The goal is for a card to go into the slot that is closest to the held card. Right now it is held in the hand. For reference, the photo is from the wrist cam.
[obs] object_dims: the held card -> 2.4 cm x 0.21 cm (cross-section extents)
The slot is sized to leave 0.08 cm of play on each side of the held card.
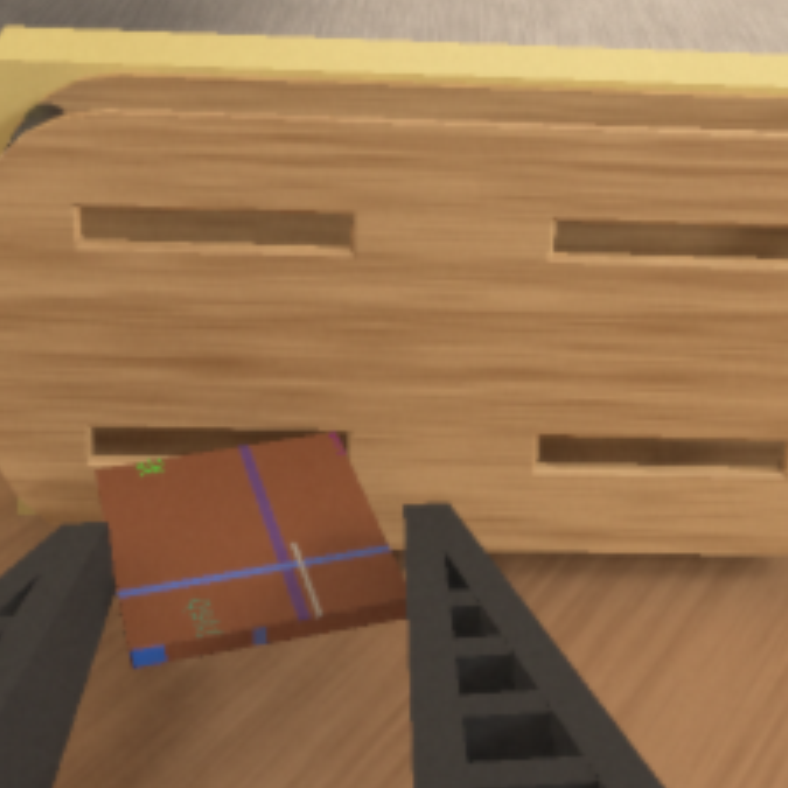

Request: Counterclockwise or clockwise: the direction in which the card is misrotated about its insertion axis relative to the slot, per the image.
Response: counterclockwise
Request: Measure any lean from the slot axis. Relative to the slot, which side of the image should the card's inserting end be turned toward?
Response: Right
